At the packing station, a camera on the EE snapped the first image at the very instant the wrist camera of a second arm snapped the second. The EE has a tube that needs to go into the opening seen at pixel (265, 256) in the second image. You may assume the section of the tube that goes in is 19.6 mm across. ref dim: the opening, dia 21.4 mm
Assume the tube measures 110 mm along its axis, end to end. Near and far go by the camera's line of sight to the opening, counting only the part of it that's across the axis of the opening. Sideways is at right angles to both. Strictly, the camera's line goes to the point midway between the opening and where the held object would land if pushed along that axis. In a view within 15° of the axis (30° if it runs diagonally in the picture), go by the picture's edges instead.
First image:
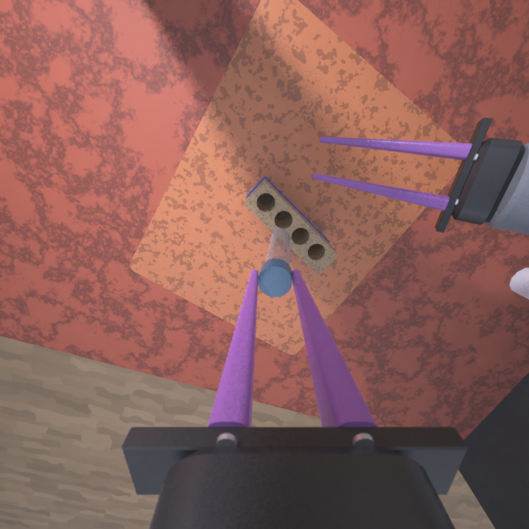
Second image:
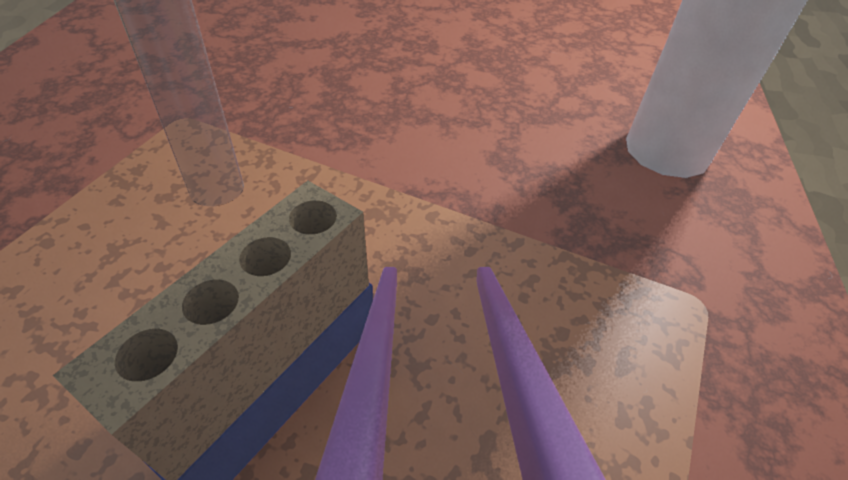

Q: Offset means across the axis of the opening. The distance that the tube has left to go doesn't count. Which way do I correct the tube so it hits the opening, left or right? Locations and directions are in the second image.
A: right
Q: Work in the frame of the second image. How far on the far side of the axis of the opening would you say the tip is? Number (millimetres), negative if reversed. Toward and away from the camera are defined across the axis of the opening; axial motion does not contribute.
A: 8
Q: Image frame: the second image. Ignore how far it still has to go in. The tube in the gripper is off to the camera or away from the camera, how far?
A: Away from the camera, 8 mm.
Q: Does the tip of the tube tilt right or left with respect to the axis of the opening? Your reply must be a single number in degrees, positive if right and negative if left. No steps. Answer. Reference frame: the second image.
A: -2
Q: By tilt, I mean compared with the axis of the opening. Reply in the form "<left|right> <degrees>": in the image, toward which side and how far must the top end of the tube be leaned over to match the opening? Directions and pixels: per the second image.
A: left 2
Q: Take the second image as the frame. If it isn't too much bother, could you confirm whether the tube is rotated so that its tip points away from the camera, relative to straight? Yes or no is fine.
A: No
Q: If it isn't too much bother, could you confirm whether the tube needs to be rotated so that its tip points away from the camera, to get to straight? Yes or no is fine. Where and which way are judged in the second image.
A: Yes
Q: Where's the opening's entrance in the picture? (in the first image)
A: [283, 220]
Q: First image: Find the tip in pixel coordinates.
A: [280, 237]
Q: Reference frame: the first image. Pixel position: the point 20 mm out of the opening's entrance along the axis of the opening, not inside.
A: [284, 224]
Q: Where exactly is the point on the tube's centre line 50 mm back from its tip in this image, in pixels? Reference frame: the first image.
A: [278, 252]
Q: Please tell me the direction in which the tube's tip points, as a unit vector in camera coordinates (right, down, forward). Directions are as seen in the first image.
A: [0.09, -0.38, 0.92]
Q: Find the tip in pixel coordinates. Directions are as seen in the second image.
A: [217, 191]
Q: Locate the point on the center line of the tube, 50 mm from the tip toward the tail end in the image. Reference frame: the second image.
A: [173, 59]
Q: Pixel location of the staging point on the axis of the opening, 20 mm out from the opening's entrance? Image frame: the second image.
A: [254, 223]
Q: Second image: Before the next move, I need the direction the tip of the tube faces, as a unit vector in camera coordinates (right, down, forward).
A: [-0.01, 0.71, 0.71]
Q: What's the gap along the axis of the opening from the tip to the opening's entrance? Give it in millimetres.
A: 33 mm
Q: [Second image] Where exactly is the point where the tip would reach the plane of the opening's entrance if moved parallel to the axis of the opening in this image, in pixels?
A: [239, 249]
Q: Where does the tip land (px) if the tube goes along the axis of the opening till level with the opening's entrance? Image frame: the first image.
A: [279, 229]
